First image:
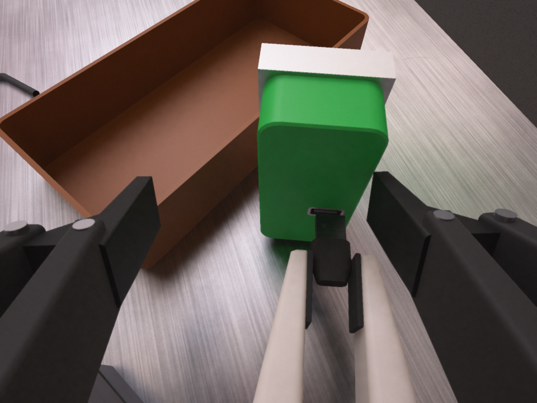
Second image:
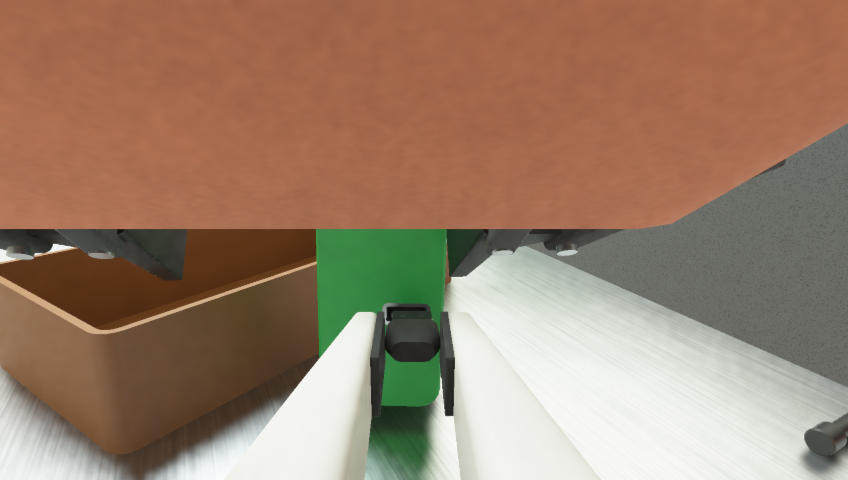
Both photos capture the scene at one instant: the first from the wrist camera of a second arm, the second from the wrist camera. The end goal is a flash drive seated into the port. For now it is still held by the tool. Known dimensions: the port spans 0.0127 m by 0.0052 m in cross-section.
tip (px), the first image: [329, 217]
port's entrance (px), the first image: [325, 212]
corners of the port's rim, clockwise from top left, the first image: [311, 208], [341, 210], [339, 216], [309, 213]
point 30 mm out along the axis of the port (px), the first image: [325, 283]
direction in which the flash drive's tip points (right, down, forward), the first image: [0.08, -0.80, 0.59]
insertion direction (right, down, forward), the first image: [0.08, -0.87, 0.49]
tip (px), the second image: [411, 317]
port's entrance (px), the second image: [406, 314]
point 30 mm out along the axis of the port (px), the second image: [405, 361]
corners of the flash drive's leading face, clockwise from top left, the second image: [392, 310], [431, 310], [431, 324], [392, 324]
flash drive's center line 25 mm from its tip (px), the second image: [412, 346]
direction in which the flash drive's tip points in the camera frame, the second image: [-0.01, -0.15, 0.99]
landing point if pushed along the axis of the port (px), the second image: [411, 315]
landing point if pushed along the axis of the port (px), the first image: [329, 212]
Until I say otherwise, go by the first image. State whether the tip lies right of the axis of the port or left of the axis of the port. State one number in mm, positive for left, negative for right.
-1.7
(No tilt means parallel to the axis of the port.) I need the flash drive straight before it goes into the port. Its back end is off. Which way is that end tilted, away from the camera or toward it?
Toward the camera.
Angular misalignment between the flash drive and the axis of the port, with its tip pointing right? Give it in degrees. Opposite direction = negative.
-1
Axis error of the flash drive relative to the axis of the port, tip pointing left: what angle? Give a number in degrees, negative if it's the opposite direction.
1
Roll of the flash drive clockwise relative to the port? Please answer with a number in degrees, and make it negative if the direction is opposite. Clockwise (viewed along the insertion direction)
-1
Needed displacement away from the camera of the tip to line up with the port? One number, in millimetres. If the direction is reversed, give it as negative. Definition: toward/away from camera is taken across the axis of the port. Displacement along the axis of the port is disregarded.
-0.5
